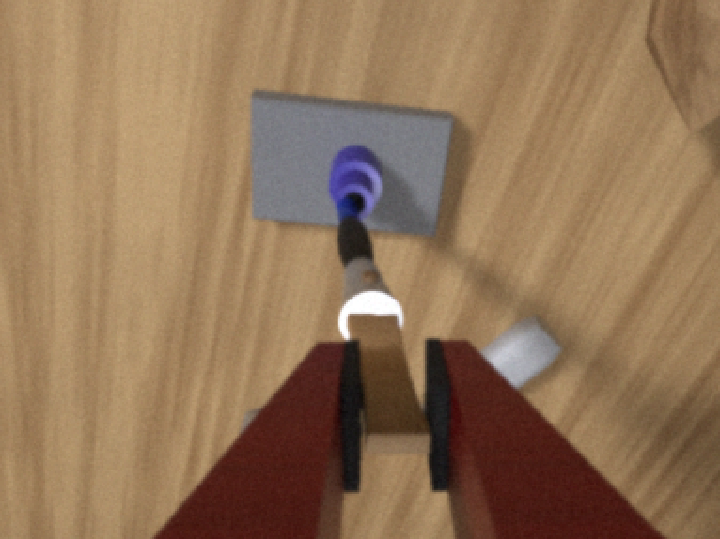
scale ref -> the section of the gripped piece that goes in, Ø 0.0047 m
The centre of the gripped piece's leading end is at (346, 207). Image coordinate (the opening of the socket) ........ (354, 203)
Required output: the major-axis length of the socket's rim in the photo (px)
22
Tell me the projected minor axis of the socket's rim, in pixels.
21
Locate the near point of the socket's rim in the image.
(355, 192)
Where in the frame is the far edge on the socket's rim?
(353, 214)
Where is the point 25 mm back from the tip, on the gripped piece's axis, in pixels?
(356, 254)
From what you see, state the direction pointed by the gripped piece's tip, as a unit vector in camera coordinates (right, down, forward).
[-0.13, -0.62, 0.77]
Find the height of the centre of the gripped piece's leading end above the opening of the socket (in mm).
1.9
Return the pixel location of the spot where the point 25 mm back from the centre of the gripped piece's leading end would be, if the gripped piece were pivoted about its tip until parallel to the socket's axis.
(342, 255)
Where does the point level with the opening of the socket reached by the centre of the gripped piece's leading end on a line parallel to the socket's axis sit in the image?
(346, 204)
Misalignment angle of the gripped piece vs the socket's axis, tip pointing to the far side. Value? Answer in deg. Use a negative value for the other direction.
1
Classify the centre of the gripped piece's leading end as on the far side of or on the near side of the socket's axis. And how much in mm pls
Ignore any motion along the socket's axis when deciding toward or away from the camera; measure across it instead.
0.4 mm to the far side
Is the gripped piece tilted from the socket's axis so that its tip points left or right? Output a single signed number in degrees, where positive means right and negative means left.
-7
